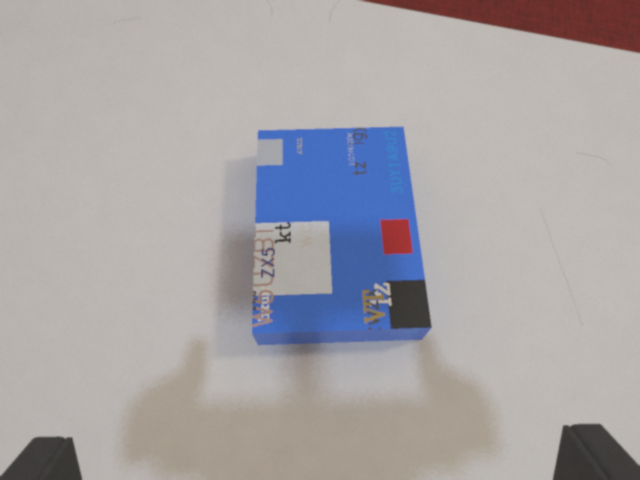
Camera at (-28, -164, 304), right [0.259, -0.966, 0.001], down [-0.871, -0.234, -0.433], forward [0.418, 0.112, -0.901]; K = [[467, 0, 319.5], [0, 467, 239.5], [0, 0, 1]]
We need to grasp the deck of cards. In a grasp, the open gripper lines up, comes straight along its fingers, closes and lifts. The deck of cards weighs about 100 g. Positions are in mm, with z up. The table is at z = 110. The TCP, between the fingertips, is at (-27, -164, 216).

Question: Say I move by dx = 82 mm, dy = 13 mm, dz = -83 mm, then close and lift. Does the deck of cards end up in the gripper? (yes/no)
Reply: no

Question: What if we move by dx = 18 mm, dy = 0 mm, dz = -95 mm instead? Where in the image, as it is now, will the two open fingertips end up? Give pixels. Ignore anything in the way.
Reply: (222, 412) and (441, 407)

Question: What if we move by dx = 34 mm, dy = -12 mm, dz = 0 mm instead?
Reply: (218, 299) and (628, 291)
